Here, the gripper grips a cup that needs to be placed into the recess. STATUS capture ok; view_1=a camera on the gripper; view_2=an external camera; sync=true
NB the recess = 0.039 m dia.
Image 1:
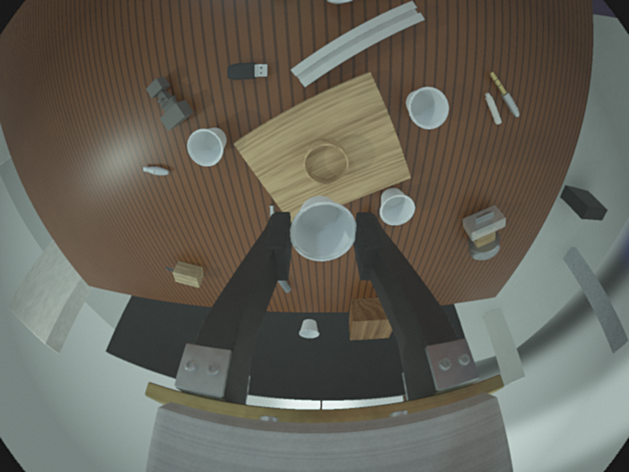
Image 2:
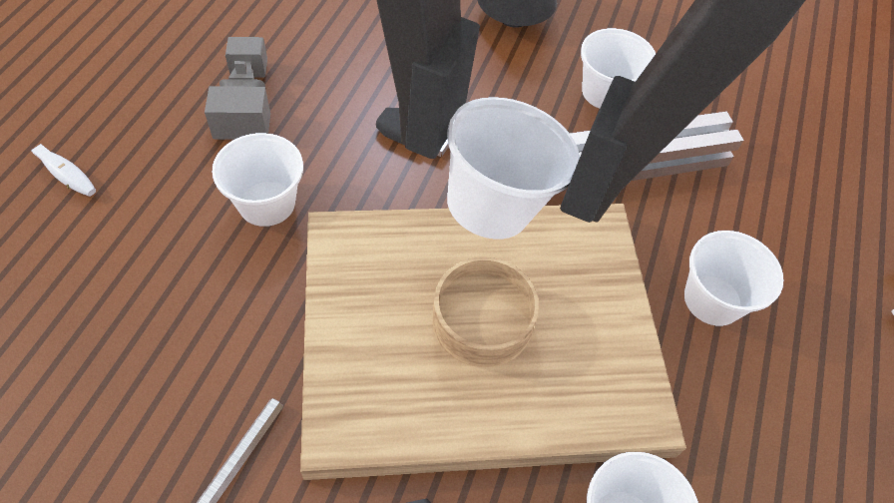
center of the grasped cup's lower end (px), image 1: (319, 213)
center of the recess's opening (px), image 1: (326, 165)
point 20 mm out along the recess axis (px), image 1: (326, 174)
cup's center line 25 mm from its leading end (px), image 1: (323, 231)
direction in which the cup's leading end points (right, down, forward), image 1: [-0.08, -0.50, 0.86]
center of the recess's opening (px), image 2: (486, 301)
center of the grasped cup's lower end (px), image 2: (488, 206)
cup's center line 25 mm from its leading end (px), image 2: (512, 149)
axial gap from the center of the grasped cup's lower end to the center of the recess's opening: 69.7 mm
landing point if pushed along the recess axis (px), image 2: (468, 309)
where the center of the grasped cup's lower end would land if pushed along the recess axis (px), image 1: (320, 171)
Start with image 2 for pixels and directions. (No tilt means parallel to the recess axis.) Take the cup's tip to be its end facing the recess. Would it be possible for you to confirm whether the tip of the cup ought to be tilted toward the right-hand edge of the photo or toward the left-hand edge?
It ought to be tilted toward the right-hand edge.
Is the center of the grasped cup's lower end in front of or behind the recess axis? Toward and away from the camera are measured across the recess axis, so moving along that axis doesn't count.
in front
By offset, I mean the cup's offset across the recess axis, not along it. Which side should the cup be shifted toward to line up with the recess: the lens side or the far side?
the far side
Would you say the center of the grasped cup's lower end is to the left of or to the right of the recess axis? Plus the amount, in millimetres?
left, 6.4 mm
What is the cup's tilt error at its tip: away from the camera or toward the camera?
The tip is off by 9° toward the camera.
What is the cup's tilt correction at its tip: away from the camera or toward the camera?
The tip needs 9° away from the camera.
